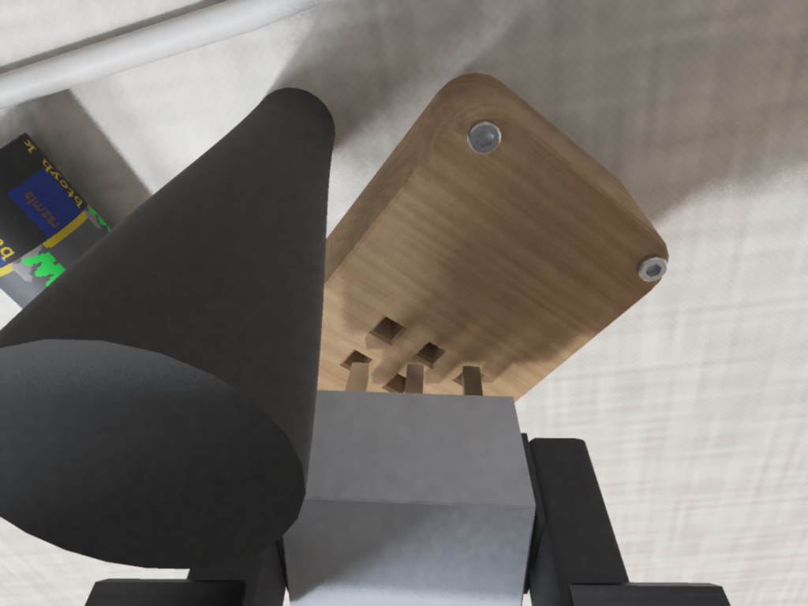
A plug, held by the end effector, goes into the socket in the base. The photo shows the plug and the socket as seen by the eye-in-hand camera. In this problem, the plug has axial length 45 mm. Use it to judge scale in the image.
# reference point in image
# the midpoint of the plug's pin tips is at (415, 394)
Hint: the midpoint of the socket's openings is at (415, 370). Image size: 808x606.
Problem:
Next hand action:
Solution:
Tilt the plug's rear end 2° right and 11° to the far side, pivoting on its tip. Turn it 37° clockwise, as seen from its rear end. Then guide it straight in.

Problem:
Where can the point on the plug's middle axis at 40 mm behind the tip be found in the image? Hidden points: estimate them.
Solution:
(405, 538)

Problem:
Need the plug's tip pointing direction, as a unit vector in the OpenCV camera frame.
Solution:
[0.05, -0.43, 0.90]

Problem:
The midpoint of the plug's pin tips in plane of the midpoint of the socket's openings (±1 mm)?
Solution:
no

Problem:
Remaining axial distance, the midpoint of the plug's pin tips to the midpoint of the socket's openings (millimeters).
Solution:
7.6 mm

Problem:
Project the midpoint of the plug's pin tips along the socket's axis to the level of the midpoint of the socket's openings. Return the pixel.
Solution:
(414, 371)
